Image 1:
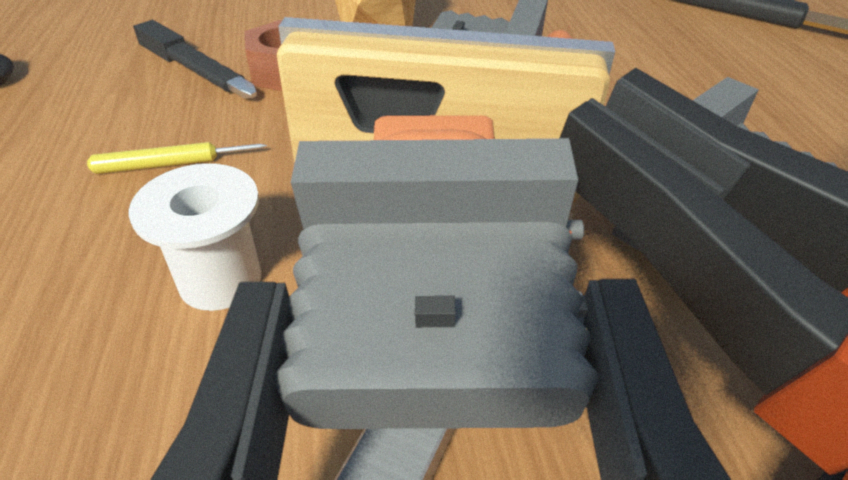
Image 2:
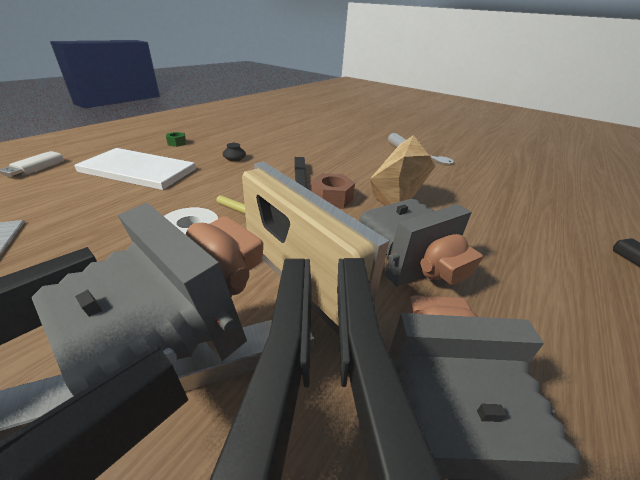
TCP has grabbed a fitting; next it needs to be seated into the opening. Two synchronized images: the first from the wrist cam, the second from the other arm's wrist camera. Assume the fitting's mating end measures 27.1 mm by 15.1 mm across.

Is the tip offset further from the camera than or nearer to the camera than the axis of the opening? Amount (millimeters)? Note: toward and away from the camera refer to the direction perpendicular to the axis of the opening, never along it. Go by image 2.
Nearer, 15 mm

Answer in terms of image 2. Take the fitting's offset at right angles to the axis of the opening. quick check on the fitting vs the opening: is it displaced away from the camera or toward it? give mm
toward the camera, 15 mm
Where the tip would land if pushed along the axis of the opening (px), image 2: [289, 224]
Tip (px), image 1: [434, 139]
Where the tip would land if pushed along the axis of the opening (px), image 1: [442, 93]
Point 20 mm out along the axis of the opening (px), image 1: [377, 149]
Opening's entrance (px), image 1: [389, 107]
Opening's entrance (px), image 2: [272, 220]
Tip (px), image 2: [246, 240]
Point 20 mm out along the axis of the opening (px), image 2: [235, 234]
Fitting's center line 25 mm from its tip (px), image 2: [191, 273]
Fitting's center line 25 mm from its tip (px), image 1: [434, 218]

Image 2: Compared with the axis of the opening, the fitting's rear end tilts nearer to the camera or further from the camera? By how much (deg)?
Nearer, 1°

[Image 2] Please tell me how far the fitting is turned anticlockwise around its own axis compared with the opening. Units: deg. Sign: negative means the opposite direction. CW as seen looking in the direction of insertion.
2

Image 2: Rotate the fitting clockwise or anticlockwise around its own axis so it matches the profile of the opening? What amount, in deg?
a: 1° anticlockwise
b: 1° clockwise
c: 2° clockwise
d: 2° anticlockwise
c

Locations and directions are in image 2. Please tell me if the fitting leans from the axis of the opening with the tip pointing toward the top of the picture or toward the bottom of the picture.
Up
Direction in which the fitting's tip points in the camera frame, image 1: [0.00, -0.78, 0.62]

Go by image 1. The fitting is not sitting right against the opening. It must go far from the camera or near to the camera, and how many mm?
Far from the camera, by 8 mm.
